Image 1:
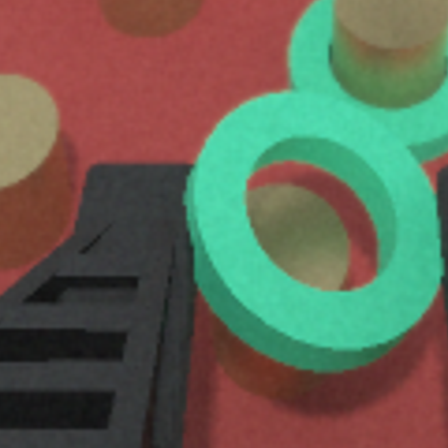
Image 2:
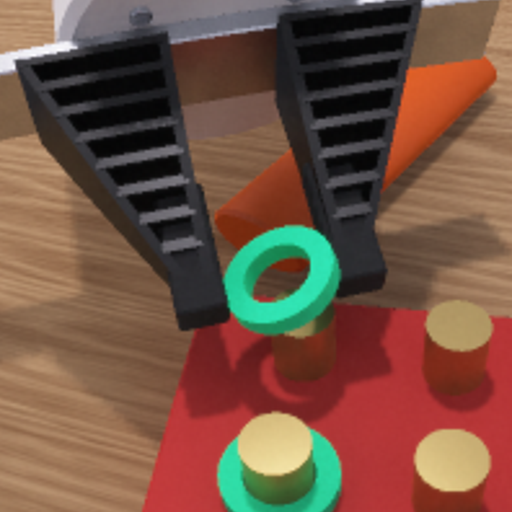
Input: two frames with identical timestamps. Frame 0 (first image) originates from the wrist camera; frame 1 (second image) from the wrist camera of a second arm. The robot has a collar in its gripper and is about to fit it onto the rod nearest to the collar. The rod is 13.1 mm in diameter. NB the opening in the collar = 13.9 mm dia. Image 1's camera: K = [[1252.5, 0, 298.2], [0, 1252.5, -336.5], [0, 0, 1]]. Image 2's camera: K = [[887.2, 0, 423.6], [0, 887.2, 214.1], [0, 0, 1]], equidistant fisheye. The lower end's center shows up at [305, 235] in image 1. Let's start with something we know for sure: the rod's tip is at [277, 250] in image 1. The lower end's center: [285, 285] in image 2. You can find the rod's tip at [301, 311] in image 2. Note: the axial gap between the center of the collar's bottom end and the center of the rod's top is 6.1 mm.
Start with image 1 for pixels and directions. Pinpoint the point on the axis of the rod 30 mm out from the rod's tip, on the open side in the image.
[275, 42]
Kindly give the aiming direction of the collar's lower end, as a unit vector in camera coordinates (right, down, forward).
[-0.34, 0.76, 0.55]
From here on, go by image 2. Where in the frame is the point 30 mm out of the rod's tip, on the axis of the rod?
[294, 196]
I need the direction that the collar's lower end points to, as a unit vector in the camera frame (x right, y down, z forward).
[0.26, 0.64, 0.73]
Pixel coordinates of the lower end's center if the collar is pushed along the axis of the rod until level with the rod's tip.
[287, 306]
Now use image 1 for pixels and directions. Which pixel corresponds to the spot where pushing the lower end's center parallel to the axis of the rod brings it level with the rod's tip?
[305, 271]
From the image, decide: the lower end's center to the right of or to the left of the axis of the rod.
Right
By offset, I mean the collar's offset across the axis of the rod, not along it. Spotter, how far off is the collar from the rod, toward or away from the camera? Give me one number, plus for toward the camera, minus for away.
+2.0 mm
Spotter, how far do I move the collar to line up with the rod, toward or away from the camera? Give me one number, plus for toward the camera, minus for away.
-2.0 mm
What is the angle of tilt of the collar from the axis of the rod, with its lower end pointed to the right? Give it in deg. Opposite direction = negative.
-19
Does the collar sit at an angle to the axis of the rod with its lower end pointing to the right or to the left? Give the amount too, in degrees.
19° left
